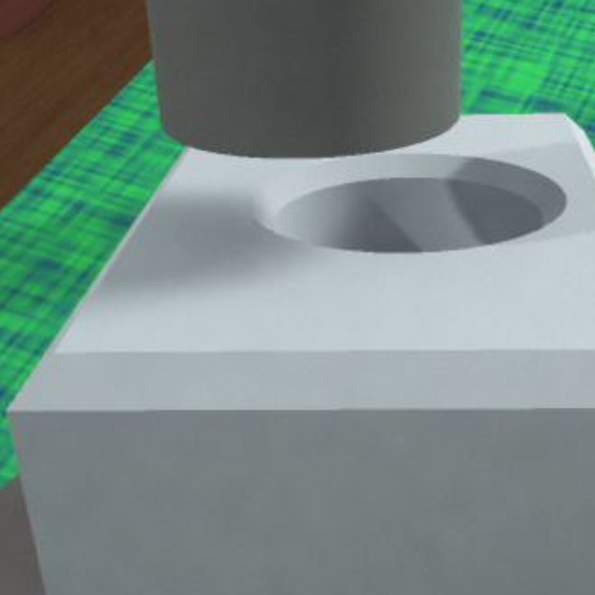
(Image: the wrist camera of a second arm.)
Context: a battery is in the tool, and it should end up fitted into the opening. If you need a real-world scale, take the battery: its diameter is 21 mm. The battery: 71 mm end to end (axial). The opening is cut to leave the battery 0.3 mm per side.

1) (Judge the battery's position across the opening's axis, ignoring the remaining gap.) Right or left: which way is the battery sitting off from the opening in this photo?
left
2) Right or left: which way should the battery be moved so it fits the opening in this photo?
right
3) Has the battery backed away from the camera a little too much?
No
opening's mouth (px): [407, 197]
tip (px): [311, 121]
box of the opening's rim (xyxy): [270, 158, 545, 244]
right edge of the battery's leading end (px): [459, 117]
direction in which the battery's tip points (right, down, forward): [0.02, 0.87, 0.50]
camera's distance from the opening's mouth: 8.7 cm
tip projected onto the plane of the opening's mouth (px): [316, 223]
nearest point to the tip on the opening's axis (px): [406, 99]
